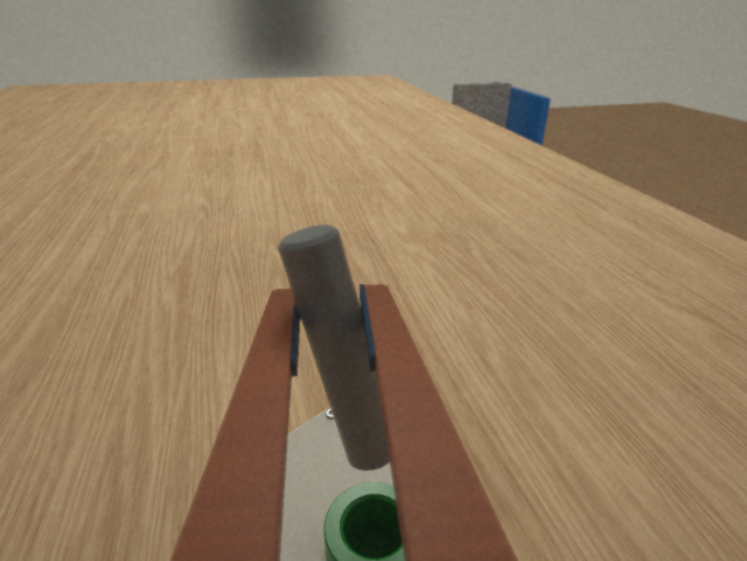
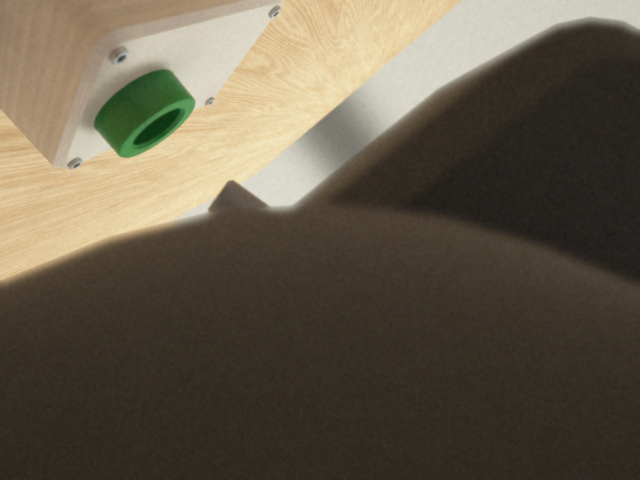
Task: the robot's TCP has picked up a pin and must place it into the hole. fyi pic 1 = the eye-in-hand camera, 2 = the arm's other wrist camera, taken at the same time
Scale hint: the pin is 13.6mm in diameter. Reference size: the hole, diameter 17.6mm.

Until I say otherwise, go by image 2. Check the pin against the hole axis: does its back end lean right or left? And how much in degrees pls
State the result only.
15° right
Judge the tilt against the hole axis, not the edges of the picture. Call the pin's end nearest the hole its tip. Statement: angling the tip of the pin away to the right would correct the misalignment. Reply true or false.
true
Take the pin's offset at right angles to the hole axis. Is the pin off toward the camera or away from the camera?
away from the camera
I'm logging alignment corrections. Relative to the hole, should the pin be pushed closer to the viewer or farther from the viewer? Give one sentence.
It should be pushed closer to the viewer.
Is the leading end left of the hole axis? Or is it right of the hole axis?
Right
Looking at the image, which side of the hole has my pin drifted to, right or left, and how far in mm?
Right, 1 mm
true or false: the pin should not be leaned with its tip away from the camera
false
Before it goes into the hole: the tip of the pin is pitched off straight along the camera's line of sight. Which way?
Toward the lens
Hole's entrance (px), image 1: x=374, y=524
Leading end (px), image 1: x=373, y=453
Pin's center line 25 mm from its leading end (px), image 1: x=349, y=372
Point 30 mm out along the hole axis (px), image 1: x=375, y=451
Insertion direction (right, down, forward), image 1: [-0.01, 0.86, 0.50]
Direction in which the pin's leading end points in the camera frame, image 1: [0.24, 0.90, 0.36]
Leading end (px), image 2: x=217, y=194
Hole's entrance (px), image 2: x=159, y=129
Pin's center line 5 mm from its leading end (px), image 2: x=231, y=203
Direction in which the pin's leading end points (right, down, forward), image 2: [-0.77, -0.56, -0.29]
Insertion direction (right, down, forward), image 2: [-0.62, -0.76, -0.16]
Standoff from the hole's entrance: 26 mm
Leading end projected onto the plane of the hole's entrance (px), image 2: x=162, y=129
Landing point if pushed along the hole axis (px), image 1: x=373, y=516
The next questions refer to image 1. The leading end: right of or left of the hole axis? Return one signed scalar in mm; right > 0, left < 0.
0
